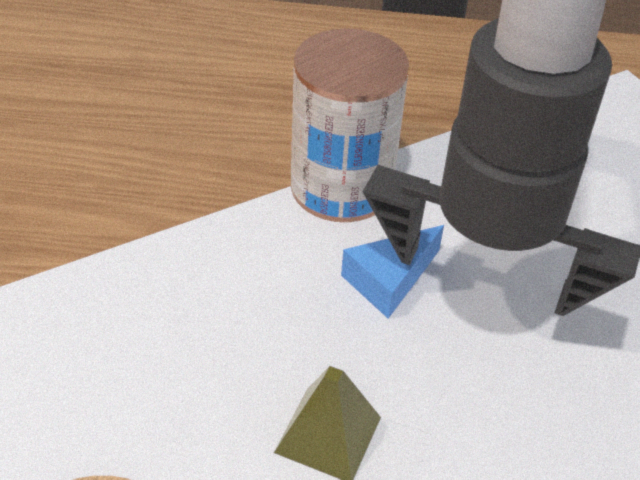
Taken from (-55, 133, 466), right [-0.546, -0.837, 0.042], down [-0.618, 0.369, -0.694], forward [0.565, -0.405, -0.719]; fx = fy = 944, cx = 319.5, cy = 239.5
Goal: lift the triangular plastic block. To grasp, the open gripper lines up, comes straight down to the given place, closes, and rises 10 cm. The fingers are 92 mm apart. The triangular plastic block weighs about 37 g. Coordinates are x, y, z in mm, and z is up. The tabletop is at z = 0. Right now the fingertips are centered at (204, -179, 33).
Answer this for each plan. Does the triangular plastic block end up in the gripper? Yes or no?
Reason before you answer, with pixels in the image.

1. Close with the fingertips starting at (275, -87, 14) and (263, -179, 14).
Open fingertips: (296, 284) and (421, 243)
Their height above the table: 14 mm
Way in: a finger hits the triangular plastic block at (423, 229).
Answer: No
